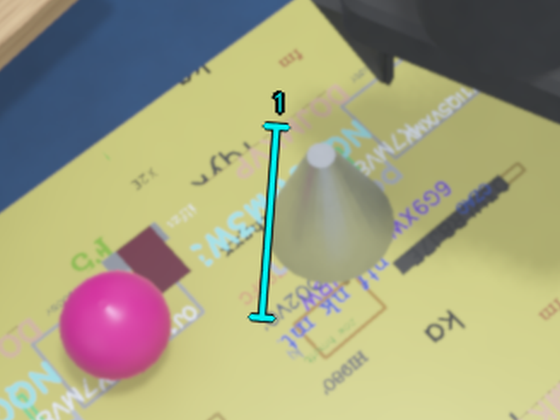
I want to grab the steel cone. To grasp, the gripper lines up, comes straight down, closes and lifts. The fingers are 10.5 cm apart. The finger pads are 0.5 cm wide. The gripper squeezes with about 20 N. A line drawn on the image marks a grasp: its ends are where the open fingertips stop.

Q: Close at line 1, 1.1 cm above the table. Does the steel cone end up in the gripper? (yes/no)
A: no
